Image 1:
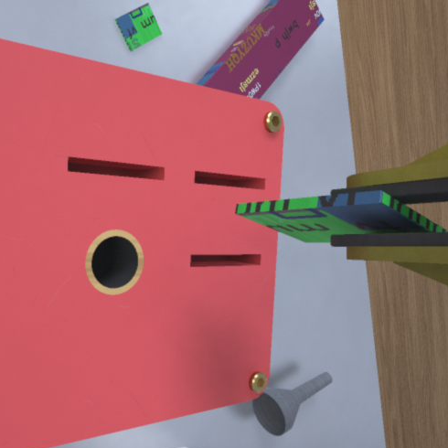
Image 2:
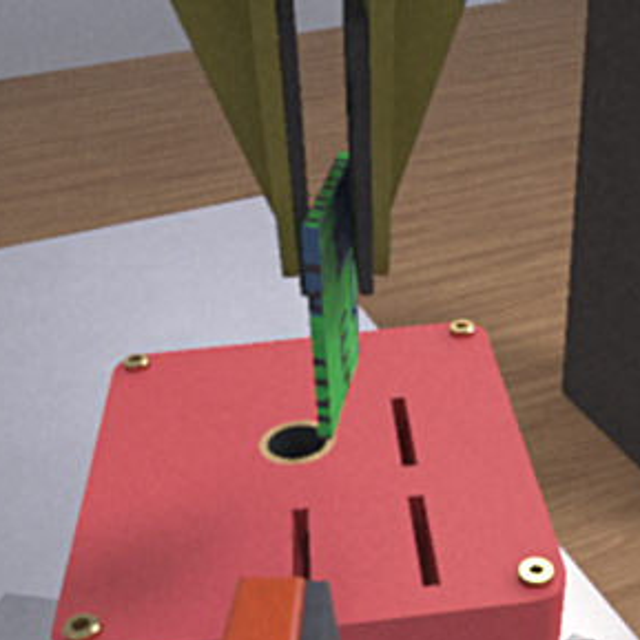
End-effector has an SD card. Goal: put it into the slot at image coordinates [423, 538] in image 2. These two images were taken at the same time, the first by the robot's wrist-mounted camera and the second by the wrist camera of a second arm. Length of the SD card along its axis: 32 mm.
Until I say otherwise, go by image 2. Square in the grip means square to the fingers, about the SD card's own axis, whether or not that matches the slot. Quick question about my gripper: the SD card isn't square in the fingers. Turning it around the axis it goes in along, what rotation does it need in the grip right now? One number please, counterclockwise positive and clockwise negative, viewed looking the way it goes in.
14°
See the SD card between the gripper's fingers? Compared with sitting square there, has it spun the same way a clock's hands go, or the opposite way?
It has spun the same way as a clock's hands, by 14°.
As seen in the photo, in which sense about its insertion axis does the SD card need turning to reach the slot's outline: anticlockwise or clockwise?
anticlockwise
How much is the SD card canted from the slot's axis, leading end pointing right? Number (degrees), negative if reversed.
-5
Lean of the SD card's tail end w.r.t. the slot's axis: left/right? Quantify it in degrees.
right, 5 degrees
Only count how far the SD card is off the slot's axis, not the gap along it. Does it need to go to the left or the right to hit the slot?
right
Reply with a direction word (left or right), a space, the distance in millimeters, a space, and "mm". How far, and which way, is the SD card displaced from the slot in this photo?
left 11.2 mm
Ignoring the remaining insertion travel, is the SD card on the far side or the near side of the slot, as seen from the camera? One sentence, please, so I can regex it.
It is on the far side.
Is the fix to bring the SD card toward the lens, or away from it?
Toward the lens, 8.6 mm.
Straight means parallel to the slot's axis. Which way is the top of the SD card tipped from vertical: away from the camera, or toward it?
toward
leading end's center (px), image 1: [272, 224]
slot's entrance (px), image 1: [231, 180]
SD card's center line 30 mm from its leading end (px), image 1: [406, 218]
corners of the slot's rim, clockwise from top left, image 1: [194, 170], [265, 178], [264, 189], [194, 183]
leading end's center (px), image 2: [340, 395]
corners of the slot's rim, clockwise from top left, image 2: [406, 496], [423, 494], [441, 585], [422, 587]
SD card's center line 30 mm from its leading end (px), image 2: [329, 202]
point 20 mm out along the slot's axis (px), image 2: [415, 441]
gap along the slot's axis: 24.4 mm
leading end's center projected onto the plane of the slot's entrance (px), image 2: [357, 514]
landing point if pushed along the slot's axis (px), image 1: [204, 220]
